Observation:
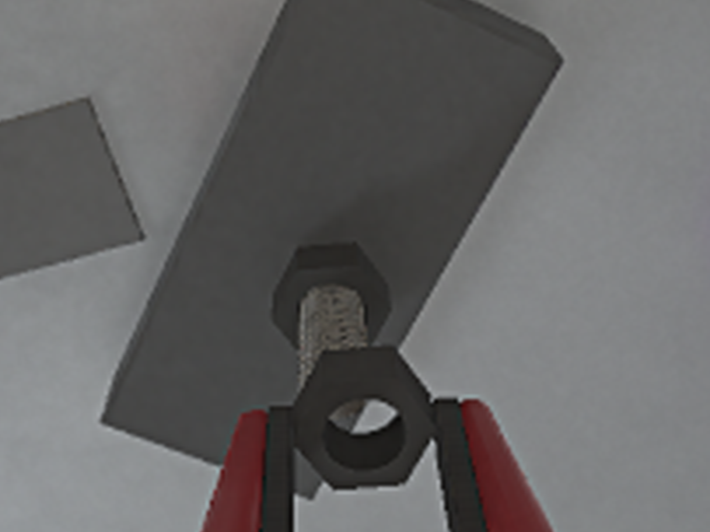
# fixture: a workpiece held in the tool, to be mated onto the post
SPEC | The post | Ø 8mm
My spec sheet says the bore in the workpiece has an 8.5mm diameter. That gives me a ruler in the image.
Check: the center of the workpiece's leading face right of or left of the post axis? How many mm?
Right, 2.9 mm
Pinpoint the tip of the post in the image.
[334, 391]
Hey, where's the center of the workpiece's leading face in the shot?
[361, 398]
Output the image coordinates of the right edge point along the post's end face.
[369, 389]
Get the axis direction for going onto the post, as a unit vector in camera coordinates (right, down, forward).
[-0.03, -0.40, 0.91]
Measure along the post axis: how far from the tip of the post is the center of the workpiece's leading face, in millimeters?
1.5 mm
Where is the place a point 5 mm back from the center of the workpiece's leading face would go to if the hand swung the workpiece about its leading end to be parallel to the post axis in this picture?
[363, 426]
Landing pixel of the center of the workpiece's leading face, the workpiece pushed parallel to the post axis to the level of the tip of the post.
[361, 390]
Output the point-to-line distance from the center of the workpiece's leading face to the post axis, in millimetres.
2.9 mm
